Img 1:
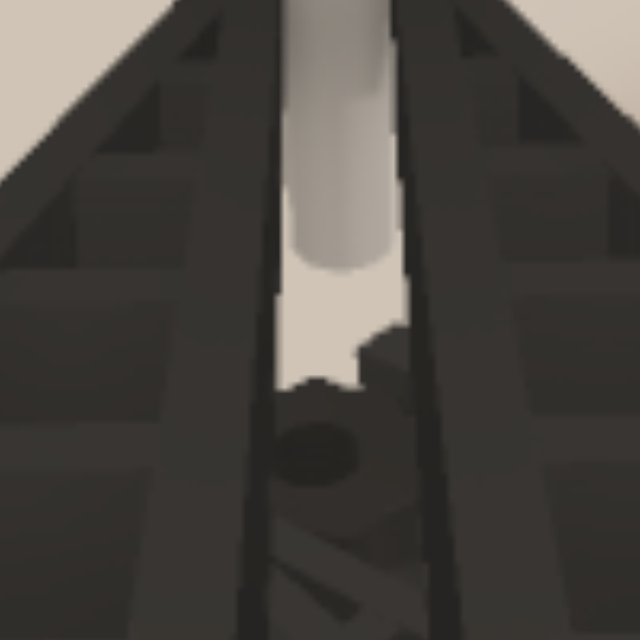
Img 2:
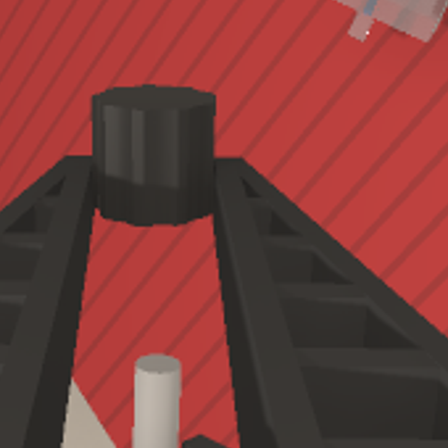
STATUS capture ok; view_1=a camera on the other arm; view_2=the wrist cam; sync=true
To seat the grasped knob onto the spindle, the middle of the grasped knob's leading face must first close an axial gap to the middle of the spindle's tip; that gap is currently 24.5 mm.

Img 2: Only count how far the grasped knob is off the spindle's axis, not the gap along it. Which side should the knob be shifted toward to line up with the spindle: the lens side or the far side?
the lens side

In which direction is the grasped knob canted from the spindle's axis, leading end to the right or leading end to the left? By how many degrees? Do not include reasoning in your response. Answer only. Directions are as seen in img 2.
right, 1.3 degrees

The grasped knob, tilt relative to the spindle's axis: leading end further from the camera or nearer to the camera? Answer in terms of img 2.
further

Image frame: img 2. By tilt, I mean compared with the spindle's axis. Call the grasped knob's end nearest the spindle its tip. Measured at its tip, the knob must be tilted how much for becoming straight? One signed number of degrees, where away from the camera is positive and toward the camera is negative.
-3.1°

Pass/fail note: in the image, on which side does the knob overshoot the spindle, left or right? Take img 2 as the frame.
Left

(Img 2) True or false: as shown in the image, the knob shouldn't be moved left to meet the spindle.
True
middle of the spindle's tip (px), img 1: [341, 239]
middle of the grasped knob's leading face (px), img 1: [315, 454]
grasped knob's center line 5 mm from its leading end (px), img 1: [319, 502]
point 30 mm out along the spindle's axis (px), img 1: [347, 543]
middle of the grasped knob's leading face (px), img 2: [153, 207]
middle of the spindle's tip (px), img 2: [158, 363]
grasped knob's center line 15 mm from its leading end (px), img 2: [154, 115]
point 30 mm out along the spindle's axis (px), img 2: [163, 181]
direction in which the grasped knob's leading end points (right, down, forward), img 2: [0.00, 0.95, 0.30]
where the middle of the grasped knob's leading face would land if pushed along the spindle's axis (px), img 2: [149, 351]
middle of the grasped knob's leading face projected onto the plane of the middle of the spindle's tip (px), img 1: [308, 204]

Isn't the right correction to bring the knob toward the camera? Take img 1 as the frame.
Yes
